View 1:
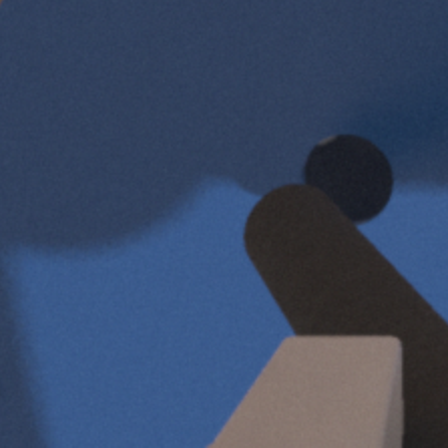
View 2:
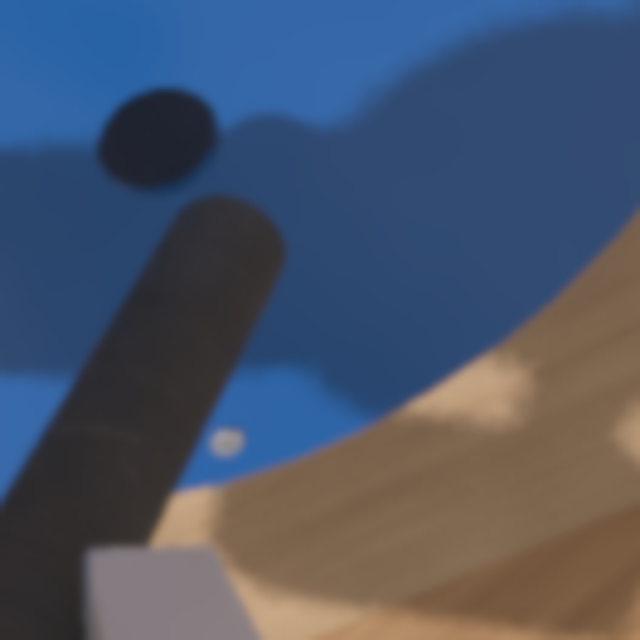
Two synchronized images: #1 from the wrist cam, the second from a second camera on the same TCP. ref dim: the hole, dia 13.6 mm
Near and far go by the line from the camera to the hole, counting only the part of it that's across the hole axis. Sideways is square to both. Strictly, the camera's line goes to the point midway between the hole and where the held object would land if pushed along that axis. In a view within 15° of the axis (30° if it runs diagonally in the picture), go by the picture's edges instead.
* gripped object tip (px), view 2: (226, 248)
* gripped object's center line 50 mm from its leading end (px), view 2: (37, 592)
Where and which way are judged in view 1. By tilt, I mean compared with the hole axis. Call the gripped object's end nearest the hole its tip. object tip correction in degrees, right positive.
30.0
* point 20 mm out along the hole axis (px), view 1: (310, 227)
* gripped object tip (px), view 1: (291, 230)
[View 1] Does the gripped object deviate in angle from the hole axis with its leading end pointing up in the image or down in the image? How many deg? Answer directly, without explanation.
up, 0.9 deg
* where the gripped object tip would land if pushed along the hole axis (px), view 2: (178, 141)
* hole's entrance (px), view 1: (346, 180)
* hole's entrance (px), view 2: (159, 143)
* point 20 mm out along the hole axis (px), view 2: (202, 245)
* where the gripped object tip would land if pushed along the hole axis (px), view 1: (332, 180)
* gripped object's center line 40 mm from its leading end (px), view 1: (403, 376)
